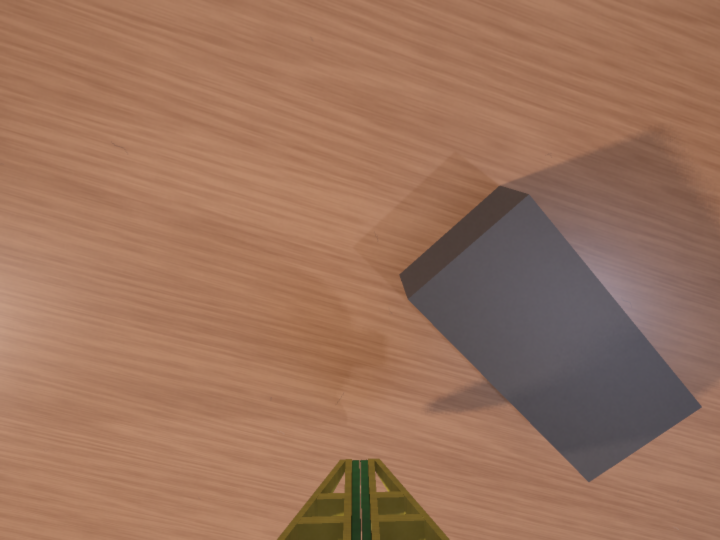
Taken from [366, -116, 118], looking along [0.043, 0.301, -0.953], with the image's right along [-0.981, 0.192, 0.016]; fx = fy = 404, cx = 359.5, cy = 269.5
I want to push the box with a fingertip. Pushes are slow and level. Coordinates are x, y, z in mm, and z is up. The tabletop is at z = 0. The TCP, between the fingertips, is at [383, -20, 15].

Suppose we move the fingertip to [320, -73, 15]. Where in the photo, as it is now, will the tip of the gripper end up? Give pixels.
[550, 270]

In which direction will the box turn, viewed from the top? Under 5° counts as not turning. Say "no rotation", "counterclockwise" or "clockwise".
clockwise

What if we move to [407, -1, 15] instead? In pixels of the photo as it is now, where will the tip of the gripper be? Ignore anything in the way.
[300, 521]

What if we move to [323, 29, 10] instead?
[552, 534]
